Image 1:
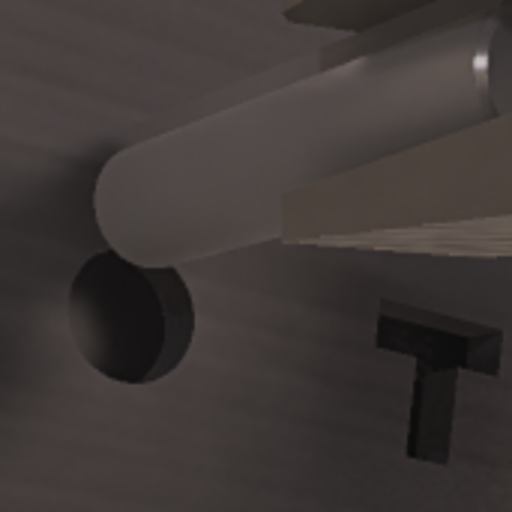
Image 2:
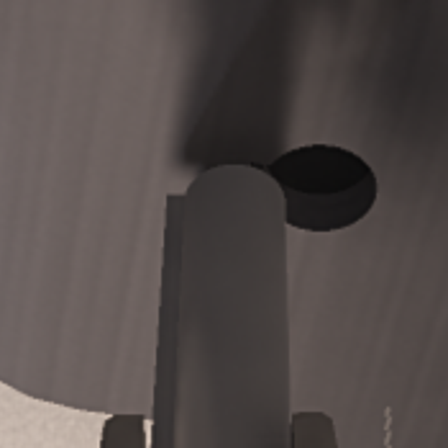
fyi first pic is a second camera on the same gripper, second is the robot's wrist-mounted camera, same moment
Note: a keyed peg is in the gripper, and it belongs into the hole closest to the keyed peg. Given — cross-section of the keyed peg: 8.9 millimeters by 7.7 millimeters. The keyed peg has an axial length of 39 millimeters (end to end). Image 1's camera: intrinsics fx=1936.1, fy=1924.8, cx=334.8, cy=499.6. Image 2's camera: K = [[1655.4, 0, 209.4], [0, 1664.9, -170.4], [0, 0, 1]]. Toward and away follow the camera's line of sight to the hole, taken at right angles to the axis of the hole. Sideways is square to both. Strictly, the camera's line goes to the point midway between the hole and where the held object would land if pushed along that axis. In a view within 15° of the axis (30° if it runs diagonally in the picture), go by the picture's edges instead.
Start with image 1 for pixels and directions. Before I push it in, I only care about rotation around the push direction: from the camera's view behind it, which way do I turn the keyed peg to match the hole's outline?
Clockwise
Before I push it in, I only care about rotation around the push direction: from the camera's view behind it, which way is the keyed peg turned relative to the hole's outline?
Counterclockwise
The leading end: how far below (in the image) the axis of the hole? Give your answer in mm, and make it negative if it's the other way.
-5.9
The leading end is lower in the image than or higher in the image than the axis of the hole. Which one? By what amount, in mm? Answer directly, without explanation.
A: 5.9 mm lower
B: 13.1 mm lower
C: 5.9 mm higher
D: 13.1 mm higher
C
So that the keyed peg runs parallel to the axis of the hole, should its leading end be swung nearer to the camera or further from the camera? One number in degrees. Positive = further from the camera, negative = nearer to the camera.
1
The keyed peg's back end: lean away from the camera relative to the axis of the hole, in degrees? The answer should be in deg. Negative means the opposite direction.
1
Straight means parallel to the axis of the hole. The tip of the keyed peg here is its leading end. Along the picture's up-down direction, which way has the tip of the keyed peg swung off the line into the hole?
Upward
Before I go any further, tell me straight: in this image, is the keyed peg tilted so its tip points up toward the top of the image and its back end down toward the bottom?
Yes
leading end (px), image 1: [147, 207]
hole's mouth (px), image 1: [132, 314]
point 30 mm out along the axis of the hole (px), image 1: [398, 235]
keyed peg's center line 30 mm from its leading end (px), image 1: [434, 114]
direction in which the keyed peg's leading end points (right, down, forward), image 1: [-0.55, 0.03, 0.84]
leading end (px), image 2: [234, 201]
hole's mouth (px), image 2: [319, 188]
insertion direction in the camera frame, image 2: [0.04, -0.50, 0.86]
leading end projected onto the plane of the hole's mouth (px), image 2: [235, 183]
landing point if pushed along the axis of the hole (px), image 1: [134, 212]
